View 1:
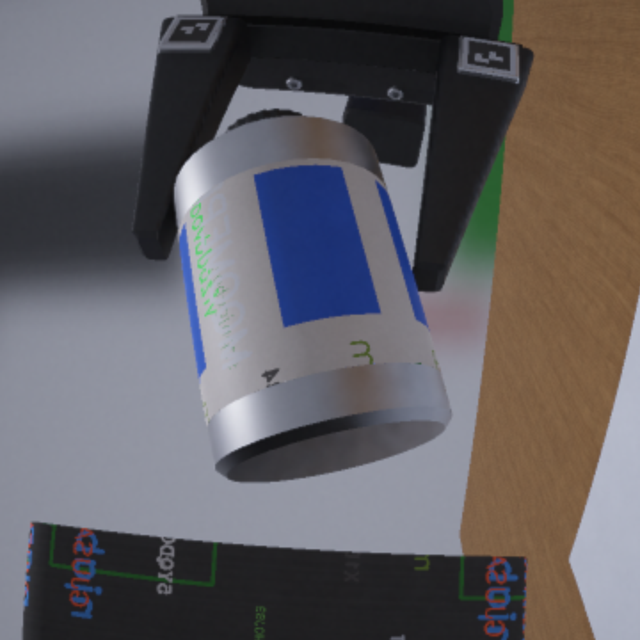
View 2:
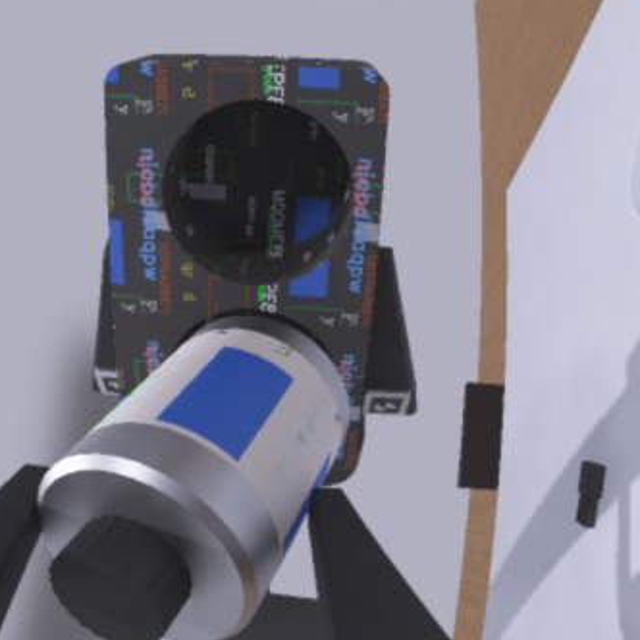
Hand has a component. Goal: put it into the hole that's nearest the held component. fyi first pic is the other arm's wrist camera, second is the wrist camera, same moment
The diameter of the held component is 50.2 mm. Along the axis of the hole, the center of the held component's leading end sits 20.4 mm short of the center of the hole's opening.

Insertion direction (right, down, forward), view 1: [-0.05, 0.96, -0.28]
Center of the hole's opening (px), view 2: [251, 386]
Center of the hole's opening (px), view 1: [306, 552]
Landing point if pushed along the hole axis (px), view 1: [331, 554]
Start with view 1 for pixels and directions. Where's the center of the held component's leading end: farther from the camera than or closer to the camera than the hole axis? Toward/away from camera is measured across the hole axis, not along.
Farther
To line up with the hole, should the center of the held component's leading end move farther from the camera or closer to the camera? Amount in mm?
Closer, 10 mm
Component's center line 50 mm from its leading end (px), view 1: [289, 244]
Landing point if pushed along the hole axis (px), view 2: [268, 360]
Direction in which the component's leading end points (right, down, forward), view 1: [0.23, 0.94, -0.26]
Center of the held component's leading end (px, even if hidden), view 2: [262, 396]
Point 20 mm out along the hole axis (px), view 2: [244, 423]
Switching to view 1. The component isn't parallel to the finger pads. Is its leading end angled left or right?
Right
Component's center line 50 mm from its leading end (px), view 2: [179, 507]
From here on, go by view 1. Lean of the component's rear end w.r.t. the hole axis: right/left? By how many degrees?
Left, 16°
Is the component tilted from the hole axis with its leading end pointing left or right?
Right
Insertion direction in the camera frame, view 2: [0.11, -0.34, 0.93]
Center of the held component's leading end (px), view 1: [336, 455]
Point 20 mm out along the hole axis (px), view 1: [312, 447]
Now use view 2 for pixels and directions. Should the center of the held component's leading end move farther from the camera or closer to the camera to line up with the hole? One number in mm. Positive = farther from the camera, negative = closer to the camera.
10
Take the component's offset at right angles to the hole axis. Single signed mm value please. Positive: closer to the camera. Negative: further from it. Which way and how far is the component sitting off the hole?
10
